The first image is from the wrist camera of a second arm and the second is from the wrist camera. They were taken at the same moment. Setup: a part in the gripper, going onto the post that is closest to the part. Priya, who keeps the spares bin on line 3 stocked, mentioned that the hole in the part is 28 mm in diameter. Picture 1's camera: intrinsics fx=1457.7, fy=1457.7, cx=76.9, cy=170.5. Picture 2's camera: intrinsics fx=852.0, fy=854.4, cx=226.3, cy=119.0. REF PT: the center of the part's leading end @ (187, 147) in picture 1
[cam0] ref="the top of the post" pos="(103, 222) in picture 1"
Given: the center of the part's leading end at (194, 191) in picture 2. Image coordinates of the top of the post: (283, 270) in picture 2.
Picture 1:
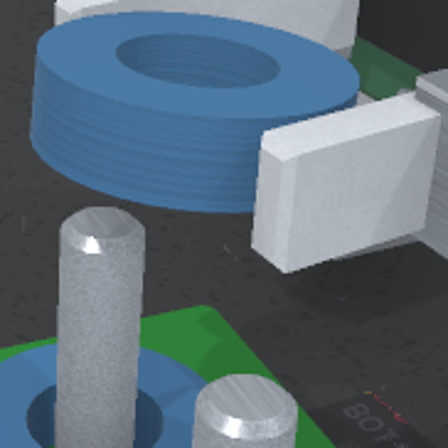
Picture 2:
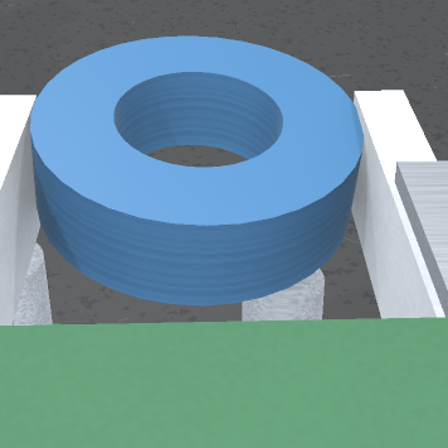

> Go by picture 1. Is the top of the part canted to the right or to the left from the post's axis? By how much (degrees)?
Right, 2.8 degrees

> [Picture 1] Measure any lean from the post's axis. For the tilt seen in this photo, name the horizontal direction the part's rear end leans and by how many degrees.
Right, 2.8°

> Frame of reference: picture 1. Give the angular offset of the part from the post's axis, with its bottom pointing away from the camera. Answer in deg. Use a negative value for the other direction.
-6.0

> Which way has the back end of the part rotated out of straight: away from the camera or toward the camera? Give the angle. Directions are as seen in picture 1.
Away from the camera, 6.0°

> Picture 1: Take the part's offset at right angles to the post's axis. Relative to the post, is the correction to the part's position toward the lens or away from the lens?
Away from the lens

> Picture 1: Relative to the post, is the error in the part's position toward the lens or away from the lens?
Toward the lens

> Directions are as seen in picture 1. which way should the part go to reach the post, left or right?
left

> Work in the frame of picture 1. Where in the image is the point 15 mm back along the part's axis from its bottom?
(197, 65)

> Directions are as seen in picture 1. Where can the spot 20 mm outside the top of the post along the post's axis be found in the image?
(107, 127)

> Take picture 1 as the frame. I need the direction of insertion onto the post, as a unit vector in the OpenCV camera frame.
[-0.03, 0.88, 0.48]

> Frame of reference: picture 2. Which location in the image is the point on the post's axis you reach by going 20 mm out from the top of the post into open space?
(287, 183)

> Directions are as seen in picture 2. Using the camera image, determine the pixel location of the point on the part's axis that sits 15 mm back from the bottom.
(198, 120)

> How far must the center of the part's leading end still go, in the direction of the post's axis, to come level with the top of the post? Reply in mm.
22.4 mm

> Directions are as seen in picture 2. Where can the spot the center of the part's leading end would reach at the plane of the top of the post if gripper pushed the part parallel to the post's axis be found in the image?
(197, 291)

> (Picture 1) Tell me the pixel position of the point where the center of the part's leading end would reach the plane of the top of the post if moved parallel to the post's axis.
(179, 257)

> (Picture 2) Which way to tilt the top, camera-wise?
Away from the camera.

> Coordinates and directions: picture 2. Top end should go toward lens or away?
away
